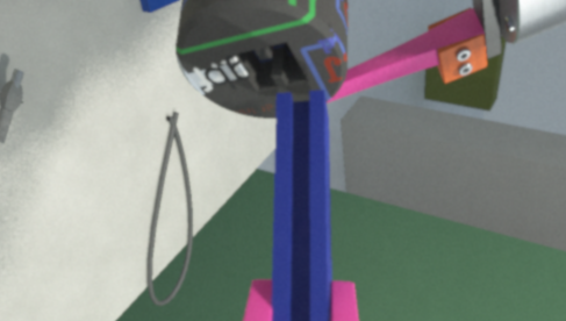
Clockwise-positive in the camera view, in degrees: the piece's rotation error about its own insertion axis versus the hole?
12.9°
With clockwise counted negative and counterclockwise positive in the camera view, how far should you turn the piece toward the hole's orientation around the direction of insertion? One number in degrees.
+12.9°
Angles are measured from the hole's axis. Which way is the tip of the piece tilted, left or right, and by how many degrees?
Left, 1.6 degrees
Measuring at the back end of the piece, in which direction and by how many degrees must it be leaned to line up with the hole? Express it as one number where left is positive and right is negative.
+1.6°
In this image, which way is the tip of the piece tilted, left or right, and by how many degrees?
Left, 1.6 degrees
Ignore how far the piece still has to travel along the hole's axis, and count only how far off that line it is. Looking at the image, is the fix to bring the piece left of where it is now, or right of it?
The fix is to bring it left.
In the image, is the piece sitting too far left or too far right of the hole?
Right
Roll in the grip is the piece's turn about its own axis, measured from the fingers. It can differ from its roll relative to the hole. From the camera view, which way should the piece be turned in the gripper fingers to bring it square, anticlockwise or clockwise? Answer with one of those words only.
clockwise
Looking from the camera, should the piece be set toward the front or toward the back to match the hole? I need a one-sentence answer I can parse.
It should be set toward the front.
